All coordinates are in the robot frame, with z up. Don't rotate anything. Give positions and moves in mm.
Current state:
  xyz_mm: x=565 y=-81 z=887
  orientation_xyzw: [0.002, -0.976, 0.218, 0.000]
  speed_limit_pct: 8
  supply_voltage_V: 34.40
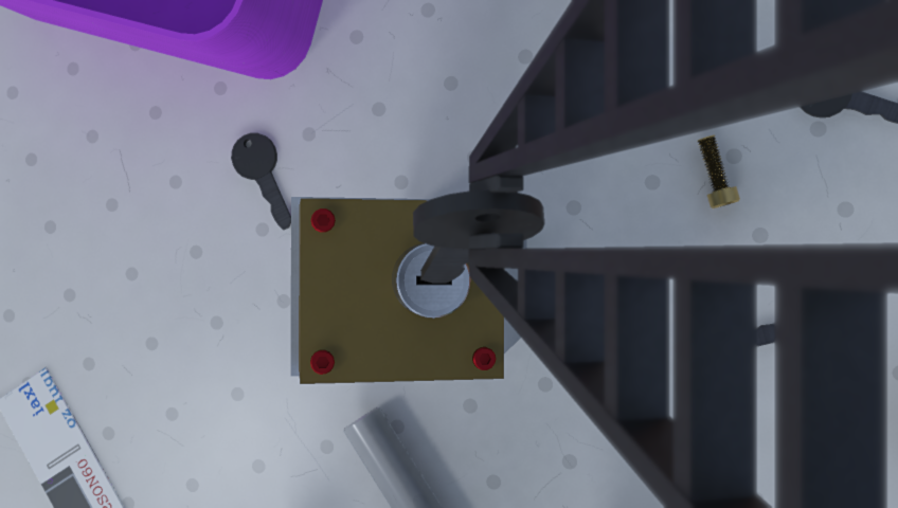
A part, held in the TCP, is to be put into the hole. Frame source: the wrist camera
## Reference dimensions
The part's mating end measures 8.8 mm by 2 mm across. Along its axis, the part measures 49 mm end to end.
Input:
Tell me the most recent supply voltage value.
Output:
34.40 V

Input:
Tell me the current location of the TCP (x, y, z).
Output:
x=565 y=-81 z=887
